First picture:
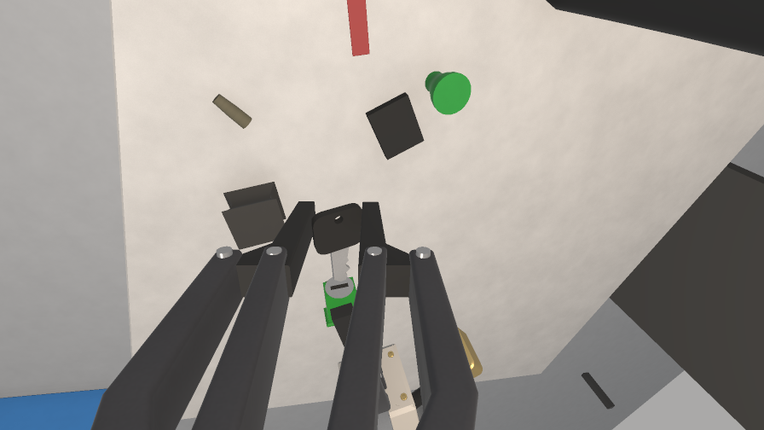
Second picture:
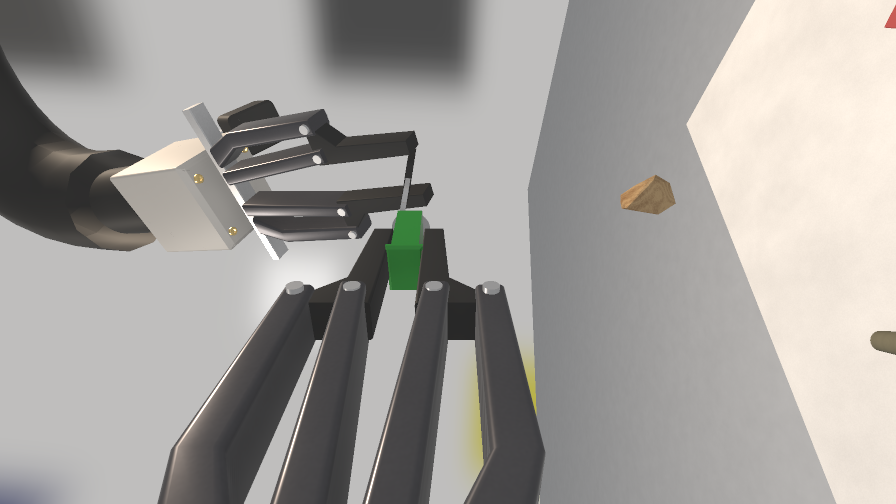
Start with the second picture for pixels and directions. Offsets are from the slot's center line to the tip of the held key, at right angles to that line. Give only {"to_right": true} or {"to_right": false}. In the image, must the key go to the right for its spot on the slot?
{"to_right": true}

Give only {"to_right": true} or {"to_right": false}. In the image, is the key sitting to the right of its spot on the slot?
{"to_right": false}

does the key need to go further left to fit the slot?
no
